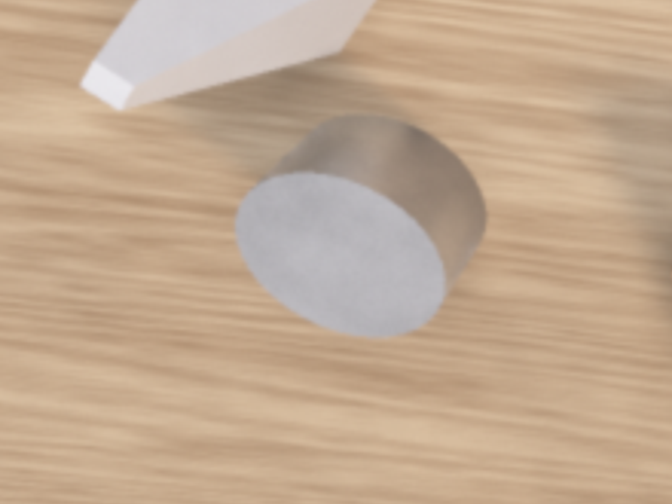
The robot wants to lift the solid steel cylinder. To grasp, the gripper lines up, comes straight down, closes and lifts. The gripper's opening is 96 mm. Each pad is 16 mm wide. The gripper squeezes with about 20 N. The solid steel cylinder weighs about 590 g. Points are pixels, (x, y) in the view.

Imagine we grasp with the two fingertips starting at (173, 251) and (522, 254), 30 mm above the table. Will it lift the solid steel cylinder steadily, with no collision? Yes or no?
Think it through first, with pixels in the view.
Way in: clear.
The fingers overlap it by 3 mm from their tips.
Width at the pads: 53 mm
Once gripped, the pads press on it head-on.
Weight: about 590 g
Center of mass: (368, 227), 1 mm horizontally from the middle of where it's gripped
The pads can hold that.
Answer: Yes
